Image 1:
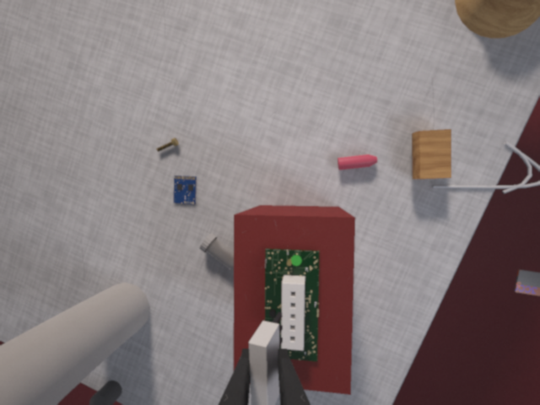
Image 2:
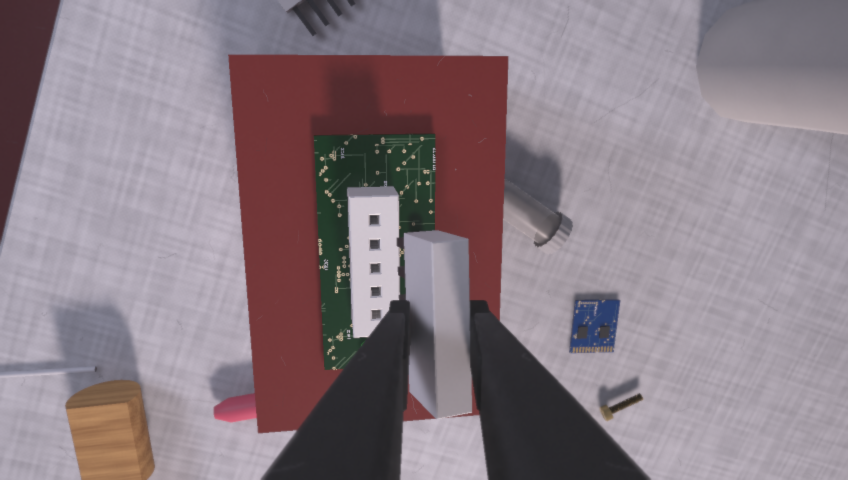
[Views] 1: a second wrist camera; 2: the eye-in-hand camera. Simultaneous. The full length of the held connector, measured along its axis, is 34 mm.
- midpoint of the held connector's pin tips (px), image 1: (280, 339)
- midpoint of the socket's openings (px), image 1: (292, 316)
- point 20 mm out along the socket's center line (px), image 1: (290, 331)
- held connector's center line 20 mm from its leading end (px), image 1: (268, 362)
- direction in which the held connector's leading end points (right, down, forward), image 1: [0.35, -0.17, 0.92]
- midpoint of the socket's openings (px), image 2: (375, 268)
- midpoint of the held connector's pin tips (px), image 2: (402, 298)
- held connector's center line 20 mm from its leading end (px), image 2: (429, 315)
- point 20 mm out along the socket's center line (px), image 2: (380, 288)
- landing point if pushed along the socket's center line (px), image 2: (392, 267)
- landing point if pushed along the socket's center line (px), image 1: (285, 316)
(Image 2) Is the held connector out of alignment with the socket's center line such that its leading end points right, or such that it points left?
left
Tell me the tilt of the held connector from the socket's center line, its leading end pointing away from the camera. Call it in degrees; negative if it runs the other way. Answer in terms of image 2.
+3
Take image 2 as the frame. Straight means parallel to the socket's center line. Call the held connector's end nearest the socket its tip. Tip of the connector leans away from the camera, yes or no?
Yes
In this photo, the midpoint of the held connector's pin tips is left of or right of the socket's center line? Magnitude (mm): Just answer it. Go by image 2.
right, 5.1 mm
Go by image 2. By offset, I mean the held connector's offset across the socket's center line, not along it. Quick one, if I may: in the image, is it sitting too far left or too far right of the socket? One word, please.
right
